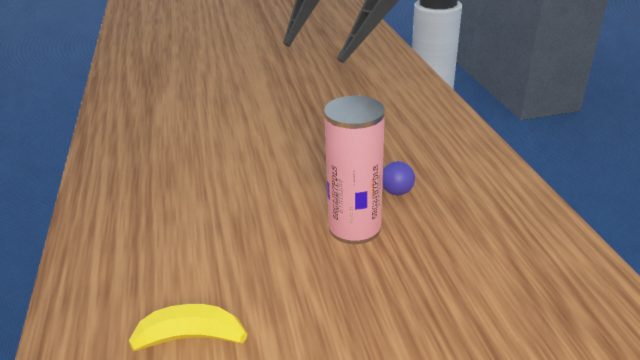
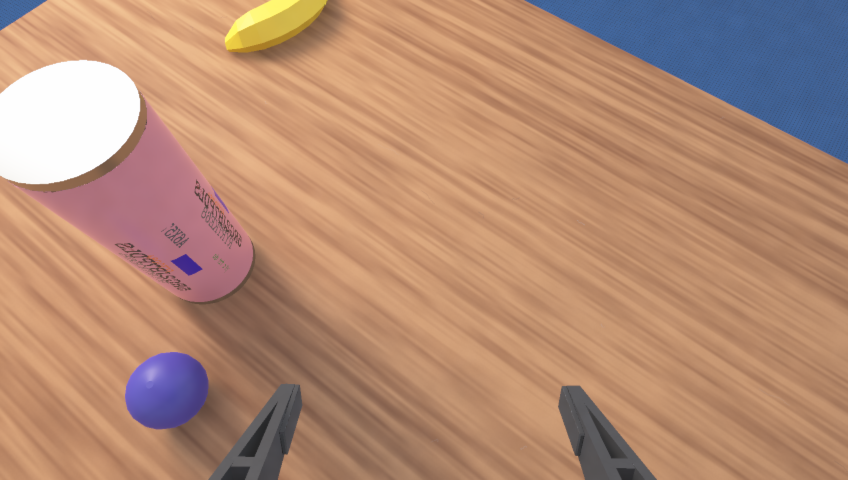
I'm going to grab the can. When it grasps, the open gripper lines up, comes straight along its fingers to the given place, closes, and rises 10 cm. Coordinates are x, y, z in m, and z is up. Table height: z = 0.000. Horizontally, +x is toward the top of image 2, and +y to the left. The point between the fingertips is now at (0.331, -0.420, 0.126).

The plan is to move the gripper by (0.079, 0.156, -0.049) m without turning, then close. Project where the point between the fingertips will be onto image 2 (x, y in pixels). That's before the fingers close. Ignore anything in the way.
(75, 222)

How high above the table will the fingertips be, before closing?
0.077 m

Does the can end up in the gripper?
No.

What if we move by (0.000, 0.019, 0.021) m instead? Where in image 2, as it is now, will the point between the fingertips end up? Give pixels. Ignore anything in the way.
(356, 384)

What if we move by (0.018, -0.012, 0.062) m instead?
(501, 253)

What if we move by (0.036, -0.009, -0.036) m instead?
(450, 307)

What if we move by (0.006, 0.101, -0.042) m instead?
(154, 392)

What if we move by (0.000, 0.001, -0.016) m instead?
(425, 401)

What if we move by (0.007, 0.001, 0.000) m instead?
(426, 370)

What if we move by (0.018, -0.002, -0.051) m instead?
(431, 362)
